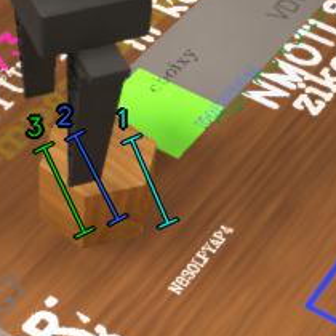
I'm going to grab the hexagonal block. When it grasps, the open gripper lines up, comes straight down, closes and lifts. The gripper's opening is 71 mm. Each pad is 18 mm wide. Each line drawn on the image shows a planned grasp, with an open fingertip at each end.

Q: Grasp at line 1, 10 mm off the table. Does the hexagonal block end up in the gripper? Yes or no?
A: No
